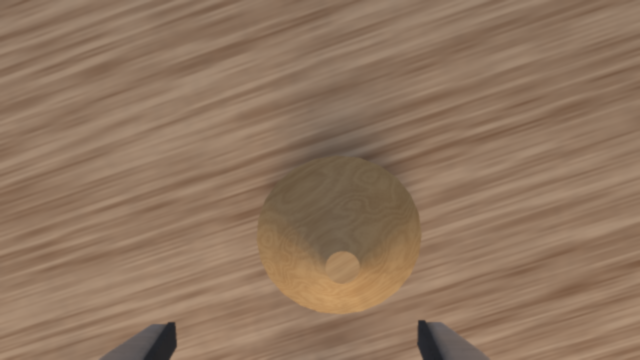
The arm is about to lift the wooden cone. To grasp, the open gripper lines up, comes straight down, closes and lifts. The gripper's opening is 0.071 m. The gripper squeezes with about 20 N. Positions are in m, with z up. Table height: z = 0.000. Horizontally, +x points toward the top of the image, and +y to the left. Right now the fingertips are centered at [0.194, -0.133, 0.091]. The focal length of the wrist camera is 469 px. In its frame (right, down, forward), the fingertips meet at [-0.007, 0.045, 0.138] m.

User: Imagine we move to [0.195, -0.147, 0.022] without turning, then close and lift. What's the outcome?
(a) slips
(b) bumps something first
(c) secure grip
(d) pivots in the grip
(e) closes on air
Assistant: a

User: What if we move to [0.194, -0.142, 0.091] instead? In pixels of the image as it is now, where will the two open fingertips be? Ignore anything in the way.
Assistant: [207, 333] and [448, 332]

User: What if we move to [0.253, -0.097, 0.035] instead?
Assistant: [119, 122] and [300, 120]

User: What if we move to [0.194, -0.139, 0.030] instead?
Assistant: [235, 261] and [403, 260]
